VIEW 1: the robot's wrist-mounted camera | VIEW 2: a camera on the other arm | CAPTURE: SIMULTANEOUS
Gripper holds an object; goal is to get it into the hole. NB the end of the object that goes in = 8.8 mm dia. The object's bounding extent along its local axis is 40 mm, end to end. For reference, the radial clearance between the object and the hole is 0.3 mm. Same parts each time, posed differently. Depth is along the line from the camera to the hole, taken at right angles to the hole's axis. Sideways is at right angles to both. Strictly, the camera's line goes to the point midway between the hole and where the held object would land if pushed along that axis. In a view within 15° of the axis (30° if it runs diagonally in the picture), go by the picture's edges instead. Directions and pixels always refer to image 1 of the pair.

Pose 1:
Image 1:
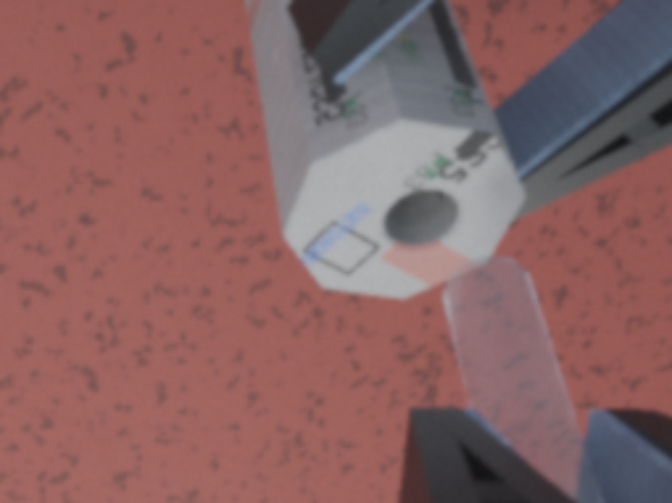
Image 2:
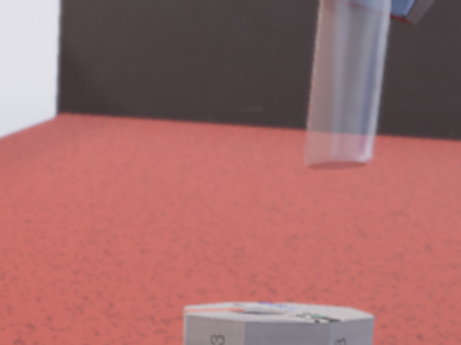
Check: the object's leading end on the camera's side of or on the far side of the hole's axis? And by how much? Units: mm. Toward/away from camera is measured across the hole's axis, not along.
9.4 mm to the camera's side

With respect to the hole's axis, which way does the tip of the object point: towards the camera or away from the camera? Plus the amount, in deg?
2° away

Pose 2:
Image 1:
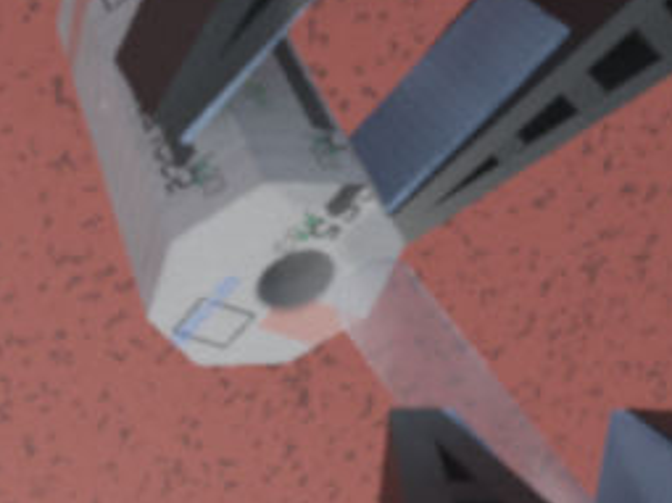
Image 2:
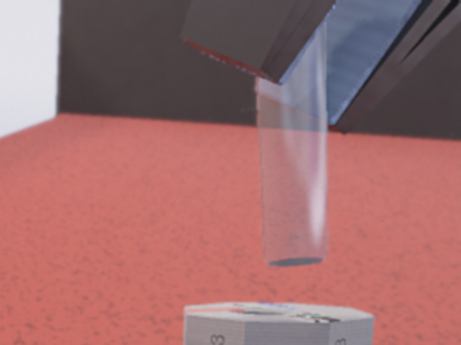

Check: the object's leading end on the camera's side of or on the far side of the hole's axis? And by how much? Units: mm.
4.5 mm to the camera's side

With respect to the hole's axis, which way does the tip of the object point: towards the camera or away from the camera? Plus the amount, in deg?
5° towards

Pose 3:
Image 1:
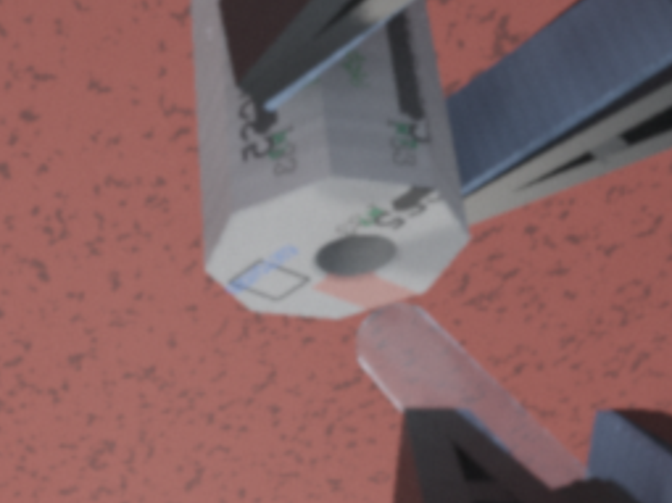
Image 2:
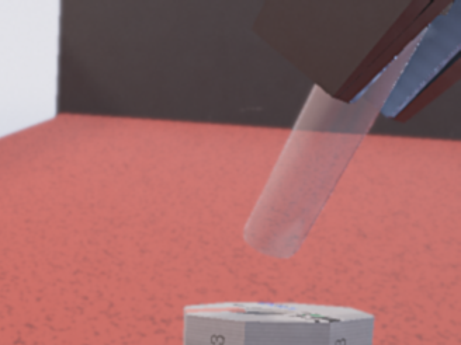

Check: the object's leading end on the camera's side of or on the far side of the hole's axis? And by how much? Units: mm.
1.1 mm to the camera's side

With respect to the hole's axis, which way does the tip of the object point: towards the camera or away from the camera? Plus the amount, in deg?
28° away

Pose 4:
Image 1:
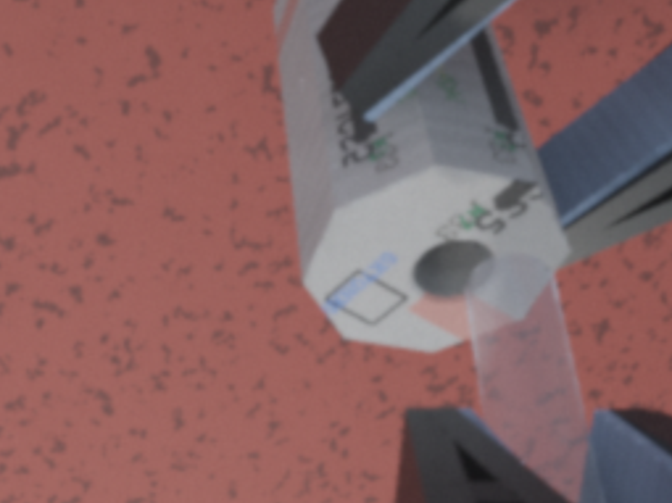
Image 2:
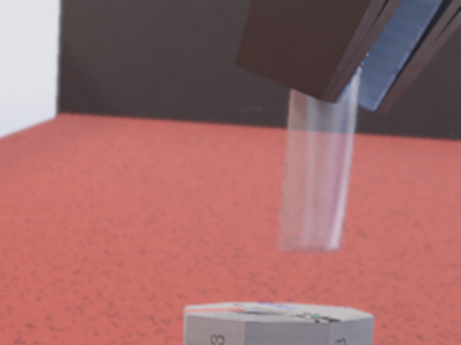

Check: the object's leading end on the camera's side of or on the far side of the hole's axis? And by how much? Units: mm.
6.4 mm to the camera's side

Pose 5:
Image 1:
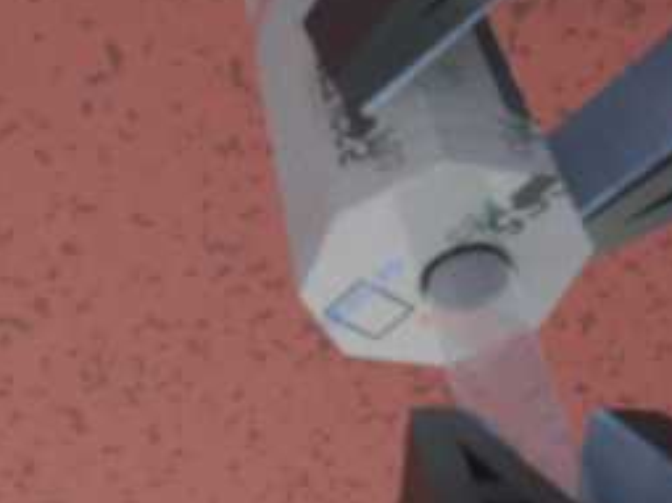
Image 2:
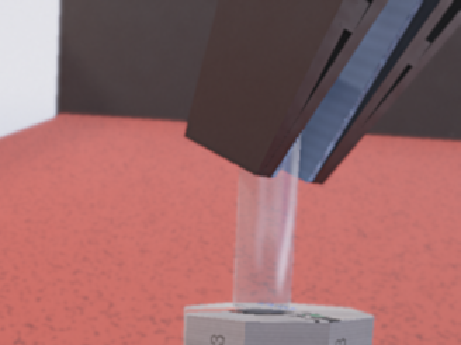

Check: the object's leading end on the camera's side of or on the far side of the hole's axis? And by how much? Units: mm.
0.0 mm

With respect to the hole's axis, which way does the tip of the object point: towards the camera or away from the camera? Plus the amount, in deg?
0°

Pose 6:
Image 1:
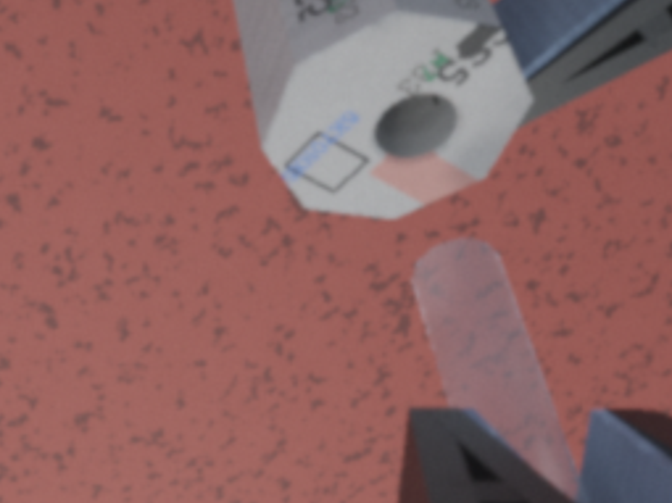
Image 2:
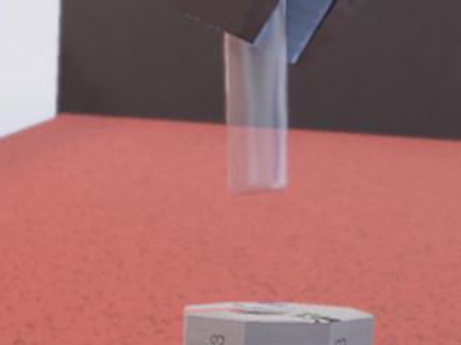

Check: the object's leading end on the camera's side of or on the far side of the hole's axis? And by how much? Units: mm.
1.4 mm to the far side

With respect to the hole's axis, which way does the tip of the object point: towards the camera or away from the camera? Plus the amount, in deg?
4° towards
